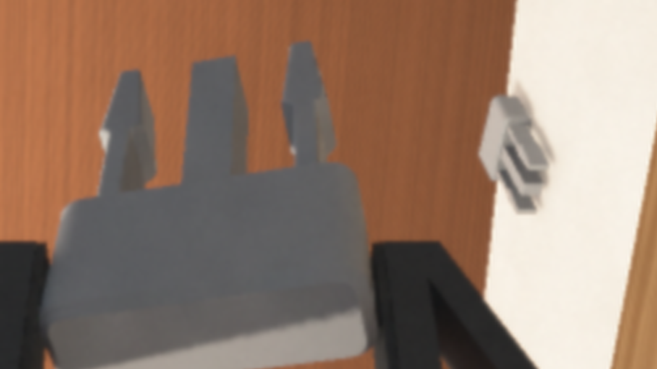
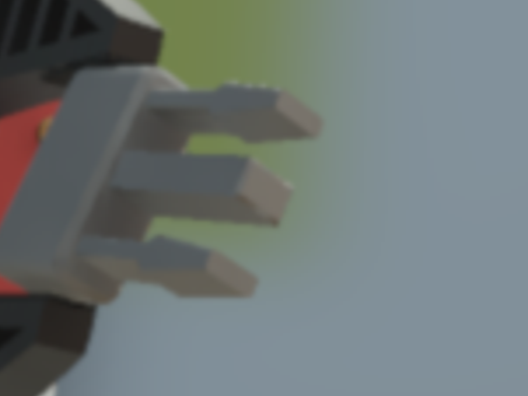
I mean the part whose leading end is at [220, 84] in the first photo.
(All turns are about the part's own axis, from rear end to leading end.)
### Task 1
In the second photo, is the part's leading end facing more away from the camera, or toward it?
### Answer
Toward
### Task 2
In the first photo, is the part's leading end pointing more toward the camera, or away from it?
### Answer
Away
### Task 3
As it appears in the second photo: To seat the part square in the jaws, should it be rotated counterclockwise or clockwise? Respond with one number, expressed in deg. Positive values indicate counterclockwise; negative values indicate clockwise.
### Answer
12
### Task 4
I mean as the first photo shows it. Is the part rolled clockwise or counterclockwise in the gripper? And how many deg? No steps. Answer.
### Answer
Counterclockwise, 12°
